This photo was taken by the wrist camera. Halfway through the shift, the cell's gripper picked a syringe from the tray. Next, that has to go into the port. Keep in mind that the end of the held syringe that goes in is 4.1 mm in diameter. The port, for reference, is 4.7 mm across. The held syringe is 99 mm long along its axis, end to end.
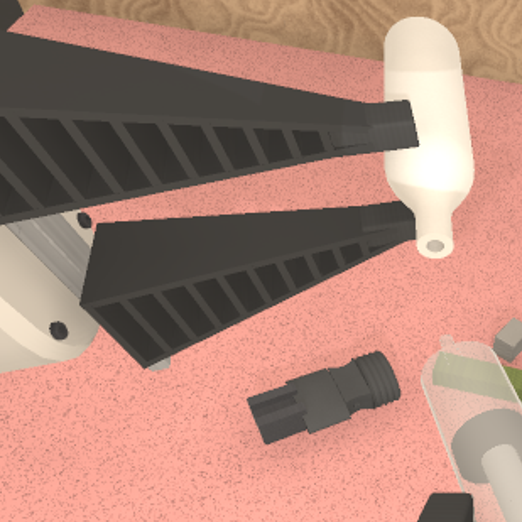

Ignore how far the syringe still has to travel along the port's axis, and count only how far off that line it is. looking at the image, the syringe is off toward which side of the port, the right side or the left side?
the right side
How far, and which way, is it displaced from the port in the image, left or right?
1.0 mm right
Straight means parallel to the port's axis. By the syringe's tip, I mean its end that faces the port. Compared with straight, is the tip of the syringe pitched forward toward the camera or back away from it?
The tip is pitched back away from the camera.
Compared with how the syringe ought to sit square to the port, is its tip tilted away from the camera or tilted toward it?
Away from the camera
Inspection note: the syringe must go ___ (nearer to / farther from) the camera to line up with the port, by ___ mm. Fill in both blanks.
Nearer to, 8.0 mm
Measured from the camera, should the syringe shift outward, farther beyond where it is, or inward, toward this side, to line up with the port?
Inward
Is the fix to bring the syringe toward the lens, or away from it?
Toward the lens, 8.0 mm.
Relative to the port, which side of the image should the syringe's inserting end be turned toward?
Right
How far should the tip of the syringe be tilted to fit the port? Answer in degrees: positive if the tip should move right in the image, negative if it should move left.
+12.9°
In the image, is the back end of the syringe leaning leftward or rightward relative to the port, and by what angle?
Rightward, 12.9°
